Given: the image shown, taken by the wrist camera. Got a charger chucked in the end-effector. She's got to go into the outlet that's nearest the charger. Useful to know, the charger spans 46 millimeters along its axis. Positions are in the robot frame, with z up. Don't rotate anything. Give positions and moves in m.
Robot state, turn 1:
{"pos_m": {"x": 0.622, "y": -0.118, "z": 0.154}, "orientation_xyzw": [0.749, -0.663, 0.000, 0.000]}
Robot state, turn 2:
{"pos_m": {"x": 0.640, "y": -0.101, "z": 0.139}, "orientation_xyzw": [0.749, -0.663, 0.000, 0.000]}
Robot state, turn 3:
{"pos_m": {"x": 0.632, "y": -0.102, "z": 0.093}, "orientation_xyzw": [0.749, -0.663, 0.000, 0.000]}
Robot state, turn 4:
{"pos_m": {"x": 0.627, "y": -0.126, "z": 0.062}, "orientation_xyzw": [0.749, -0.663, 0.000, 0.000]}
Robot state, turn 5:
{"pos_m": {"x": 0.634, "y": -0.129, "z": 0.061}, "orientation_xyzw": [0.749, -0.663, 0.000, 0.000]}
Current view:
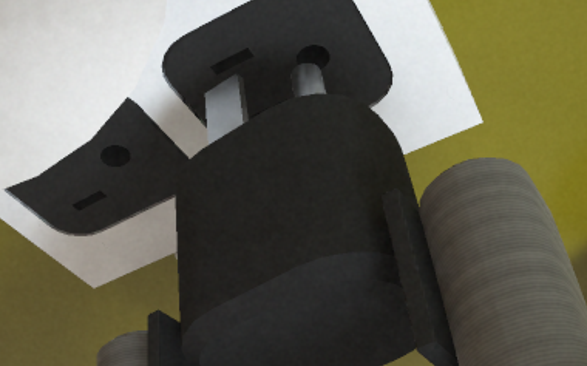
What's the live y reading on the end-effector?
-0.129
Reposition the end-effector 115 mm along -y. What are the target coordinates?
{"x": 0.634, "y": -0.244, "z": 0.061}
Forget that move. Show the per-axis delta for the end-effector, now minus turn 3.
{"x": 0.002, "y": -0.027, "z": -0.032}
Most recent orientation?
[0.749, -0.663, 0.000, 0.000]
